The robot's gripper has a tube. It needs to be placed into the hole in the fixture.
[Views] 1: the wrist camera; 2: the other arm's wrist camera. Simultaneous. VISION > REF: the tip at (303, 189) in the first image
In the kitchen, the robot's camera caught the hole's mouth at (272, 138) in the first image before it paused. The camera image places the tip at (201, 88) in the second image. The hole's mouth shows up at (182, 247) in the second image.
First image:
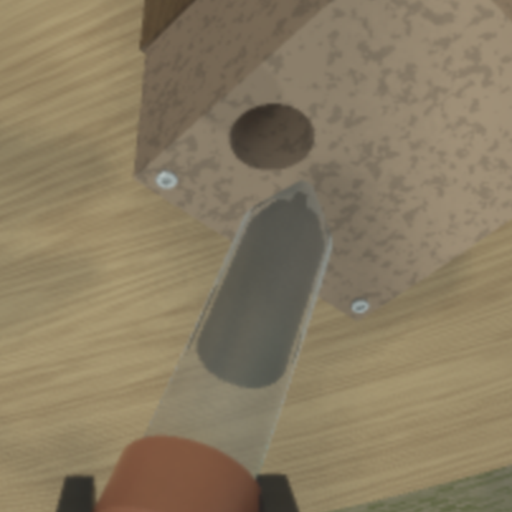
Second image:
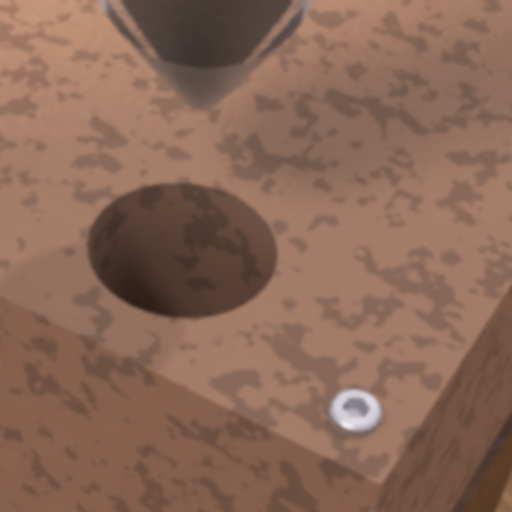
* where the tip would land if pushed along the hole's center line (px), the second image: (191, 205)
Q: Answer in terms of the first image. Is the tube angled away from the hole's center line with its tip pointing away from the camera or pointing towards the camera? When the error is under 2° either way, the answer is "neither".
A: away
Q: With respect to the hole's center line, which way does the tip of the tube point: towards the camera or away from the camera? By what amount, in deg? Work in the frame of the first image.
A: away, 8.1°
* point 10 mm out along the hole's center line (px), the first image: (274, 167)
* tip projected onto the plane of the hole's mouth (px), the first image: (298, 145)
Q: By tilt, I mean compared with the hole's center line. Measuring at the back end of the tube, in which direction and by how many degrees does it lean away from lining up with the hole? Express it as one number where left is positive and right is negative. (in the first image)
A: +15.8°
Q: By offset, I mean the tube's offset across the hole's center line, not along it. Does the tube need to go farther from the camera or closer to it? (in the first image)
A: Closer to the camera, by 2.8 mm.
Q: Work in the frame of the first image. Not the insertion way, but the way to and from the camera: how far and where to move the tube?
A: 2.8 mm closer to the camera
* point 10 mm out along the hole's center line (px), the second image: (188, 171)
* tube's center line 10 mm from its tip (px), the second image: (203, 22)
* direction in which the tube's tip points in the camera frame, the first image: [0.34, -0.55, 0.76]
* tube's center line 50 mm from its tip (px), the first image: (239, 358)
